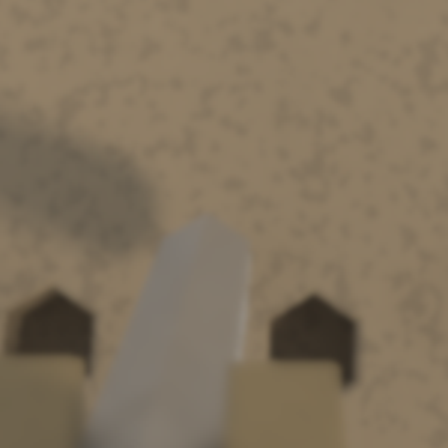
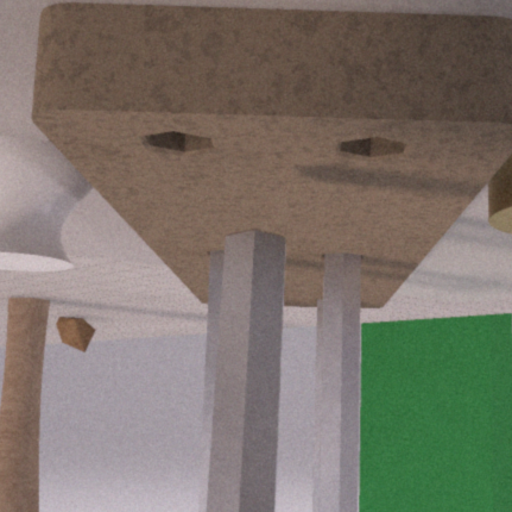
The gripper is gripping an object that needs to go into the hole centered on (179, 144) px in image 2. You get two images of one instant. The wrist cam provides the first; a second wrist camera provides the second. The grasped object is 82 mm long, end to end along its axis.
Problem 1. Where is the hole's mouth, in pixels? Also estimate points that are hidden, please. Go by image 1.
(312, 349)

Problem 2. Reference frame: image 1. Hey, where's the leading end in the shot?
(205, 266)

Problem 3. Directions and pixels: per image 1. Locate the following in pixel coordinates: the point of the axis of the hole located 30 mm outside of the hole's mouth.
(318, 355)

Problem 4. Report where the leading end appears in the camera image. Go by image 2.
(256, 240)

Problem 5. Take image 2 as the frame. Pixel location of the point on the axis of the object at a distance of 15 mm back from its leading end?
(249, 370)

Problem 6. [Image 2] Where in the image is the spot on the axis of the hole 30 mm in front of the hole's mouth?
(164, 427)

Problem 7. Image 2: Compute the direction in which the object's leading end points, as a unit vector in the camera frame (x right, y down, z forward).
[0.02, -0.93, 0.37]

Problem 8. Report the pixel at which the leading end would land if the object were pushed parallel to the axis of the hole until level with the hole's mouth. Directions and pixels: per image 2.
(259, 161)

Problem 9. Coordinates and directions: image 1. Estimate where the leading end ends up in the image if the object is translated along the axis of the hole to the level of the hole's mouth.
(210, 269)

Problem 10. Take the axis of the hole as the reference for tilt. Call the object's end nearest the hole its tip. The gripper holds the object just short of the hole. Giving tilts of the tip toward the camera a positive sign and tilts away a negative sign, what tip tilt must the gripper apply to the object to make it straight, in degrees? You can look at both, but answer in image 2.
+12°

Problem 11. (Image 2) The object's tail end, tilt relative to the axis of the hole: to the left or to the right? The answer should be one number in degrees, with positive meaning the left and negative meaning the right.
2

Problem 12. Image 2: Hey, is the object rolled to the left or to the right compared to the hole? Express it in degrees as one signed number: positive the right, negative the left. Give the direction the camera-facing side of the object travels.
0

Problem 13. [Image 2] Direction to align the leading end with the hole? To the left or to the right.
Left

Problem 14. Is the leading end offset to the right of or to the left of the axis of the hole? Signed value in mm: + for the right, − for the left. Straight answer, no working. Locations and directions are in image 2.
9.0

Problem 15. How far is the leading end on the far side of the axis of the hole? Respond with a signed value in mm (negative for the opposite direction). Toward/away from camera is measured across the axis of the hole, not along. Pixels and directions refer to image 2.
4.6

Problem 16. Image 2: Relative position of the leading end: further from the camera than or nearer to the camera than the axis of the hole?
Further

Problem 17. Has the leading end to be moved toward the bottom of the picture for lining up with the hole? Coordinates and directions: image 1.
Yes

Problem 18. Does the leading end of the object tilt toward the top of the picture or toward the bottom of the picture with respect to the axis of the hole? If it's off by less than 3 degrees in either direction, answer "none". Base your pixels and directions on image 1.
Up

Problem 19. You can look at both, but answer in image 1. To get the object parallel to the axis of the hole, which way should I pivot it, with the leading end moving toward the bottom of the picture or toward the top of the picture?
Down
